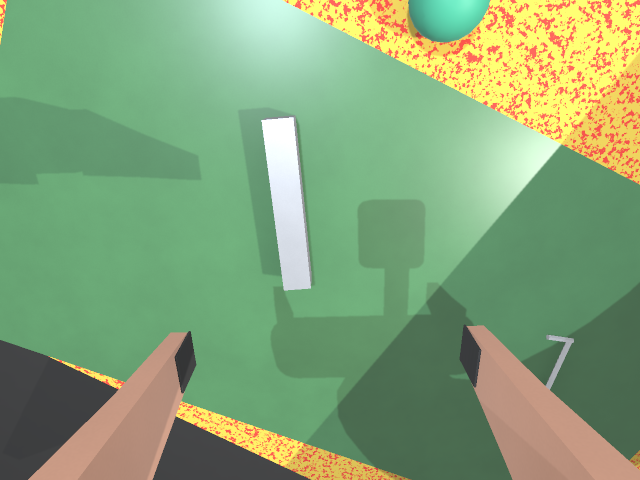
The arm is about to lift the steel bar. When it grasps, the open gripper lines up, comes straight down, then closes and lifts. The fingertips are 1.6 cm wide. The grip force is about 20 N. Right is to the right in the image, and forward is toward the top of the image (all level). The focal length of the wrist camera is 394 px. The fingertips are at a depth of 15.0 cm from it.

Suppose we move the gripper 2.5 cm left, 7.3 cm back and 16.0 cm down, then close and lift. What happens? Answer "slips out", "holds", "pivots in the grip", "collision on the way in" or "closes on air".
closes on air

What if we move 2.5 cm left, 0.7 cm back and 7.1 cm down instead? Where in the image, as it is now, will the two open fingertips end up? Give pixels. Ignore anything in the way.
(188, 280) and (371, 276)

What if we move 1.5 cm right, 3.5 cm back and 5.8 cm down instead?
(259, 336) and (445, 332)

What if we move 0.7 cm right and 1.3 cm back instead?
(216, 376) and (475, 371)

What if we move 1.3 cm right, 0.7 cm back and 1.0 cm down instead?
(234, 348) and (483, 343)

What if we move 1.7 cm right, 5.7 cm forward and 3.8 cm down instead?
(246, 179) and (490, 172)

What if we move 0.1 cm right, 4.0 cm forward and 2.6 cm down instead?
(204, 225) and (455, 219)

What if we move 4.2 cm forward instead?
(179, 245) and (477, 238)
